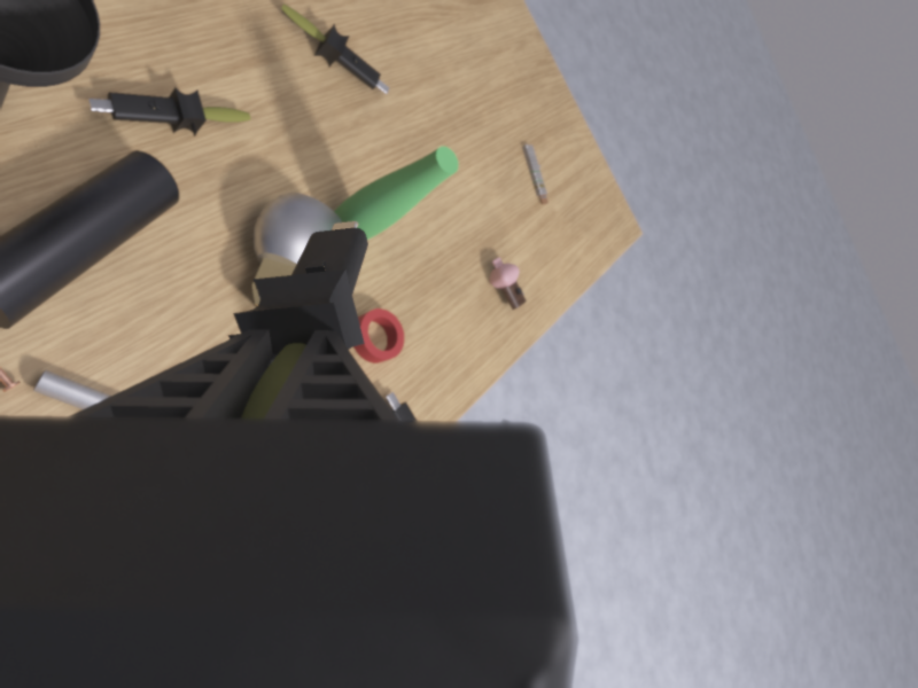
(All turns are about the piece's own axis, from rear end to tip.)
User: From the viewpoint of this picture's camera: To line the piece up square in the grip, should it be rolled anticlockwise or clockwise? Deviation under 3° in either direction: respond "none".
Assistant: Clockwise
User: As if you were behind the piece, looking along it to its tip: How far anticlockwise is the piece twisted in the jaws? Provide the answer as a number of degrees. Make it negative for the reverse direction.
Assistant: 7.3
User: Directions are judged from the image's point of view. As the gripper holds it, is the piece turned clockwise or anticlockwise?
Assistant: Anticlockwise
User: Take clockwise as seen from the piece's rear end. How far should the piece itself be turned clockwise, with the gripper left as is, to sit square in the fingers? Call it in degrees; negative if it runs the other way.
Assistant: 7.3
